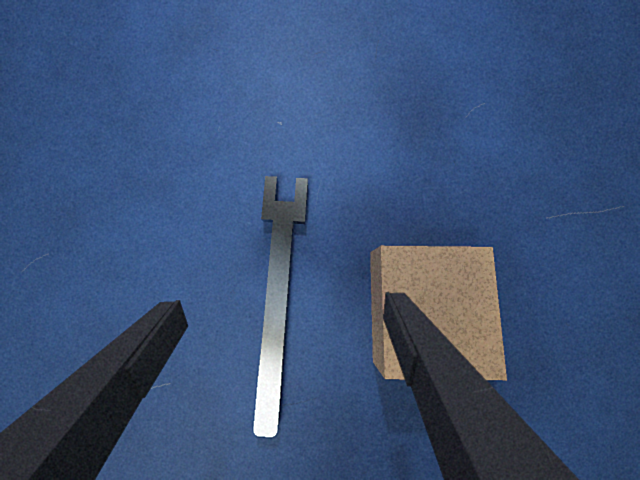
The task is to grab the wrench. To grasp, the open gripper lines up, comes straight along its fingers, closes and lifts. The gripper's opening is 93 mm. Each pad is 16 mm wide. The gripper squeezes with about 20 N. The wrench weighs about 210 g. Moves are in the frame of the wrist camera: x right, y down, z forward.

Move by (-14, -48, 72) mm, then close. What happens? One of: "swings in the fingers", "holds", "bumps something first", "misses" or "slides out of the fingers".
holds
